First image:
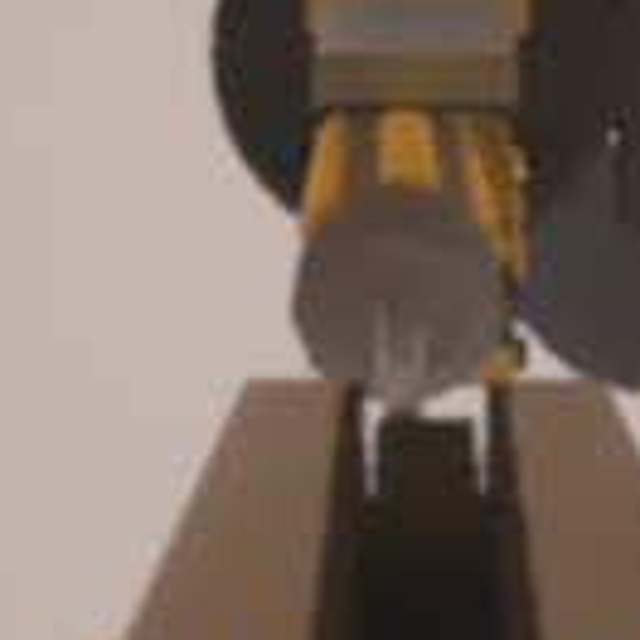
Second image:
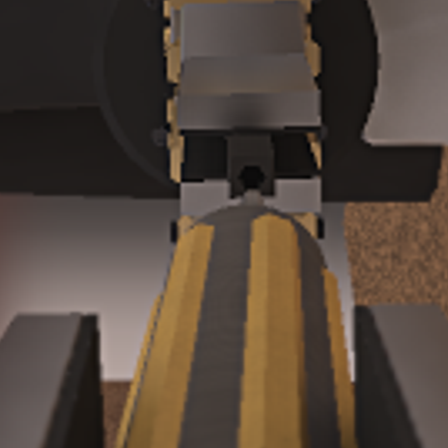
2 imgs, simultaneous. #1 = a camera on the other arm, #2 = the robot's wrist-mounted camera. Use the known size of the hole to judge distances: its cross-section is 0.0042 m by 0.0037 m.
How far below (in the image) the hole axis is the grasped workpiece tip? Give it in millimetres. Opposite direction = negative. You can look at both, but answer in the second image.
2
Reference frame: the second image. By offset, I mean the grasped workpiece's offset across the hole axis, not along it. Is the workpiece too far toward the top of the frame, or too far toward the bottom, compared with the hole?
Too far toward the bottom
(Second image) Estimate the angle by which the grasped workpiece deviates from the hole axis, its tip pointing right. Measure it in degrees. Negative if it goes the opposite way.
3
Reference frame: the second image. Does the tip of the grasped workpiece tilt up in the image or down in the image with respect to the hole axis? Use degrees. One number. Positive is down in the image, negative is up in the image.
-1
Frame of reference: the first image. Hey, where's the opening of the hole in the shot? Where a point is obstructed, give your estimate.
(425, 465)
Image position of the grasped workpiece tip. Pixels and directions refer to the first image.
(403, 423)
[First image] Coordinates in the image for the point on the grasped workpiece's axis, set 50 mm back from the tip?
(397, 272)
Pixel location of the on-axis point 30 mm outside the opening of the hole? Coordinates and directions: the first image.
(425, 334)
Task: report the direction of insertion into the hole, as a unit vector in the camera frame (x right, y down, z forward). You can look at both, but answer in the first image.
[-0.01, 0.20, -0.98]
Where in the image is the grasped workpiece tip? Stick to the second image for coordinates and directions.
(253, 200)
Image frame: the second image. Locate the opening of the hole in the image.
(251, 177)
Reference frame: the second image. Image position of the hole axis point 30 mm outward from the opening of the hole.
(258, 226)
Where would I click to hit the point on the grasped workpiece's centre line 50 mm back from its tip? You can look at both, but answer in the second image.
(245, 314)
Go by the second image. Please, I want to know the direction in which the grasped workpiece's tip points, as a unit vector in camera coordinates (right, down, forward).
[0.08, -0.24, 0.97]
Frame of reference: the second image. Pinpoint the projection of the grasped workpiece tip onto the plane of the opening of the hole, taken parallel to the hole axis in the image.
(251, 187)
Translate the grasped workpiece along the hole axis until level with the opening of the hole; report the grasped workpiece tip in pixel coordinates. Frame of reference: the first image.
(401, 467)
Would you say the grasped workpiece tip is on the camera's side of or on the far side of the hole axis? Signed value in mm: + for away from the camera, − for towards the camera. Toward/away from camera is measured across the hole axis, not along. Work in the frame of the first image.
0
